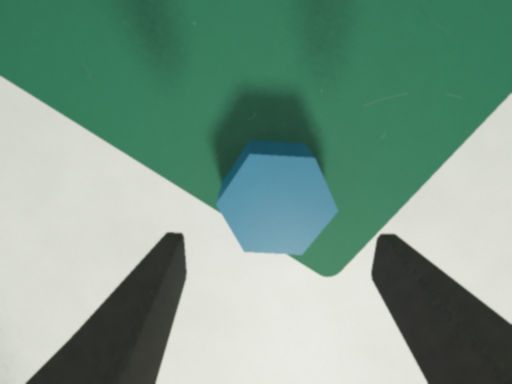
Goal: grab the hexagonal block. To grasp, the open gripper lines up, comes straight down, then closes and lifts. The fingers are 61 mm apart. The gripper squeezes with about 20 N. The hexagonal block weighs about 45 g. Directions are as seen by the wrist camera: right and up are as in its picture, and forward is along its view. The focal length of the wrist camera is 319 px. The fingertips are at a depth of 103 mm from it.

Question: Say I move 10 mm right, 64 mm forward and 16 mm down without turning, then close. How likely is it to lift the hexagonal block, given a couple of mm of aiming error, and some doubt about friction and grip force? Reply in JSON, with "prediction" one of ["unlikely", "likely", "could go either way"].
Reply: {"prediction": "unlikely"}
